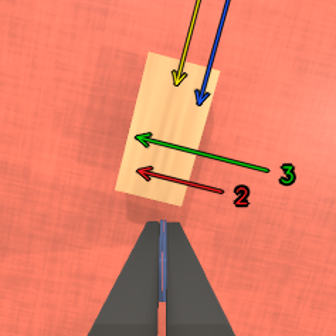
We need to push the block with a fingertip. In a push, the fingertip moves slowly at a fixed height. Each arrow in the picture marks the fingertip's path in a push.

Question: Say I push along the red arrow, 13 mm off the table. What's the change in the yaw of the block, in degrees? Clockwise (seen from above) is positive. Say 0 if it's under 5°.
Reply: 47
